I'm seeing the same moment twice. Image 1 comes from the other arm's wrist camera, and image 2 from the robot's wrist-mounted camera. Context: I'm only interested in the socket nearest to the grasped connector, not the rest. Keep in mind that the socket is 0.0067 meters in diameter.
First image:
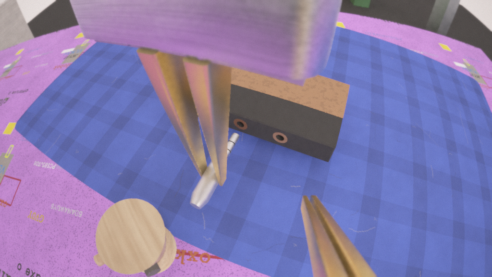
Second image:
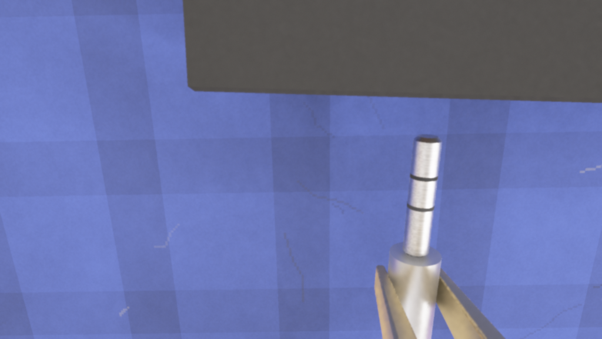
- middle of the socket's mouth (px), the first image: [240, 124]
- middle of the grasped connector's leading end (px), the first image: [236, 134]
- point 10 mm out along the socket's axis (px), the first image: [235, 133]
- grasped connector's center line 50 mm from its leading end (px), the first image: [206, 187]
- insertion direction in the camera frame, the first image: [0.41, -0.74, 0.54]
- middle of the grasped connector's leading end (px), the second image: [428, 136]
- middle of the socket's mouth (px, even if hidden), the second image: [430, 93]
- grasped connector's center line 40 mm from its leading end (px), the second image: [411, 288]
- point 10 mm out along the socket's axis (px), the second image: [425, 137]
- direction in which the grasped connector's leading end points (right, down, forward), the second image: [0.02, -0.96, -0.29]
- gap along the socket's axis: 9.9 mm
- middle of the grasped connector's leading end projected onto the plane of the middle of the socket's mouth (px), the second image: [433, 92]
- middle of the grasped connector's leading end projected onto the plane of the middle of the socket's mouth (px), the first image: [241, 125]
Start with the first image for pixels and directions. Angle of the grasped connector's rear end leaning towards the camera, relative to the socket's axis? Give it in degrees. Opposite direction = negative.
1.1
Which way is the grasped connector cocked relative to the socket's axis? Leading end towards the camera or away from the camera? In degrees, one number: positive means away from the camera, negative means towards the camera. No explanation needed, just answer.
1.1
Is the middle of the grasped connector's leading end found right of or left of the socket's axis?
right
